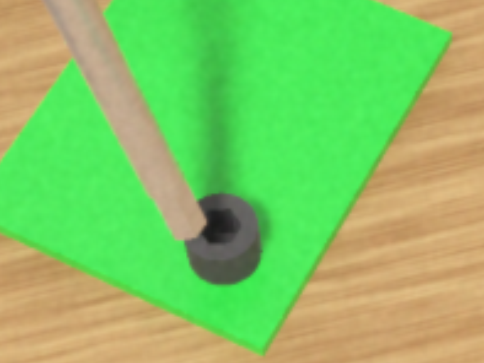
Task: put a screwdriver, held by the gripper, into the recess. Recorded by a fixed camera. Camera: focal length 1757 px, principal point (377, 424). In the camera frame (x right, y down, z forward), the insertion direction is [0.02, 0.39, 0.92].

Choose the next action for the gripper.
Swing the screwdriver's upper end 10 degrees to the right and 13 degrees toward the viewer, pivoting on its tip. Shift the screwdriver 4.6 mm to the right and 2.8 mm away from the viewer. Then slide it straight in.
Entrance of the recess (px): (219, 226)
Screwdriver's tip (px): (187, 226)
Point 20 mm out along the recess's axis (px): (205, 156)
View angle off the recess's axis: 30 degrees
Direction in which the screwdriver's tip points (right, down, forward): [0.24, 0.53, 0.81]
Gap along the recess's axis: 6.7 mm
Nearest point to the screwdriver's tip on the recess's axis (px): (215, 204)
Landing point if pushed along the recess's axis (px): (193, 248)
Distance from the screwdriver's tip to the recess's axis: 5.4 mm
